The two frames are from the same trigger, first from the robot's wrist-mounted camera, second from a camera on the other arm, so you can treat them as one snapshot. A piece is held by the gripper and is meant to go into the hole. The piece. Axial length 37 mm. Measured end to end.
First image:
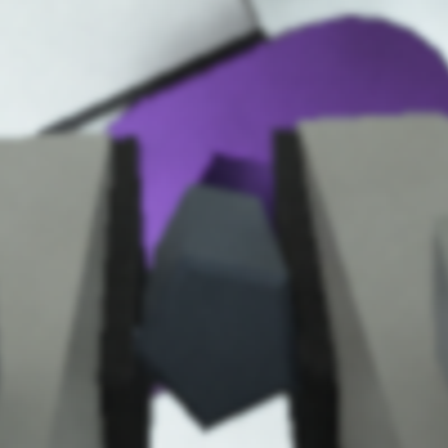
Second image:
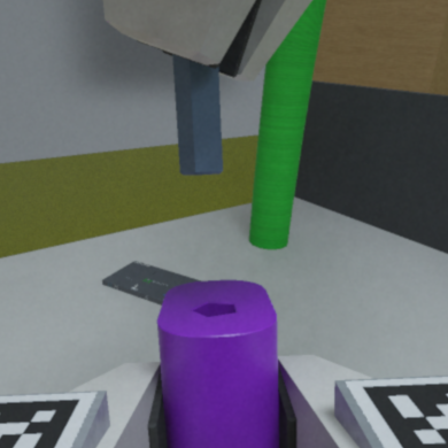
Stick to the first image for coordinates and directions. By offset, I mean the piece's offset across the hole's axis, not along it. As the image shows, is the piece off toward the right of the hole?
No

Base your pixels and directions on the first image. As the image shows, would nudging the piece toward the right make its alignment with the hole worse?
No

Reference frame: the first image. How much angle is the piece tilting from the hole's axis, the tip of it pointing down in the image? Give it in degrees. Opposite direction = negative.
0
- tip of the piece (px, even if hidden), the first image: (213, 239)
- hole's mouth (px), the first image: (239, 204)
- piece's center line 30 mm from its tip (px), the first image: (219, 315)
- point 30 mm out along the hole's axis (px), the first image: (251, 252)
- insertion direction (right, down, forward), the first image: [0.01, 0.15, 0.99]
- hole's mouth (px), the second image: (215, 308)
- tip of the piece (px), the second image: (203, 174)
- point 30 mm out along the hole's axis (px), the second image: (206, 128)
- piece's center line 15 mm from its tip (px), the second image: (198, 72)
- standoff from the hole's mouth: 22.9 mm
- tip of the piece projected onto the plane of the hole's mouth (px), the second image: (210, 312)
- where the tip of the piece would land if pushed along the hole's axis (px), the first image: (211, 204)
